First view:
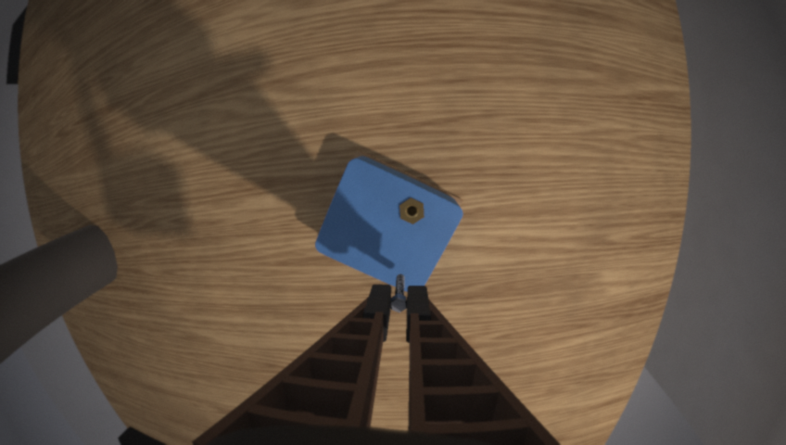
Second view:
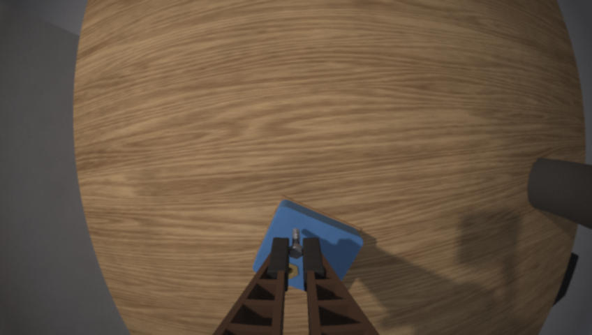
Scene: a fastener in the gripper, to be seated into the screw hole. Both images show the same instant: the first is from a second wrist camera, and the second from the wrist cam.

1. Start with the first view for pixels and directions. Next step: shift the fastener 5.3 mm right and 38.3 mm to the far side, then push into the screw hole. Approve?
Not yet. That move goes the wrong way. Move the fastener 5.3 mm right and 38.3 mm to the near side. Then push it straight in.
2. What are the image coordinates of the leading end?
(400, 277)
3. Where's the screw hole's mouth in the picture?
(411, 211)
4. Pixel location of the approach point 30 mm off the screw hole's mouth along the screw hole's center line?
(412, 226)
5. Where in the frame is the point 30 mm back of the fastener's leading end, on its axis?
(398, 301)
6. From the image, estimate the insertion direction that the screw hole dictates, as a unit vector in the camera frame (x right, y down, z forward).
[0.05, -0.27, 0.96]
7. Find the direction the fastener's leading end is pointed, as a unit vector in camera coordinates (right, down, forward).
[0.05, -0.25, 0.97]
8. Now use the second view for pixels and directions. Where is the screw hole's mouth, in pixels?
(289, 271)
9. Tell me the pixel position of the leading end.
(296, 231)
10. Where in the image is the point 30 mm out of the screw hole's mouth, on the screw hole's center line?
(288, 292)
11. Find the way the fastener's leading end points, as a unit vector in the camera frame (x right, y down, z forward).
[0.00, -0.13, 0.99]
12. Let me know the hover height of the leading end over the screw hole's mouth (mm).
7.0 mm
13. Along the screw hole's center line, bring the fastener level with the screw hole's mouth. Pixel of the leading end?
(296, 227)
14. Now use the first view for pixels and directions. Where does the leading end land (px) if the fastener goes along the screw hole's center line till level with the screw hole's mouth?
(400, 272)
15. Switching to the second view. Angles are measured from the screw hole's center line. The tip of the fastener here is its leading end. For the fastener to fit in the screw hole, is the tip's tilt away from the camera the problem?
No
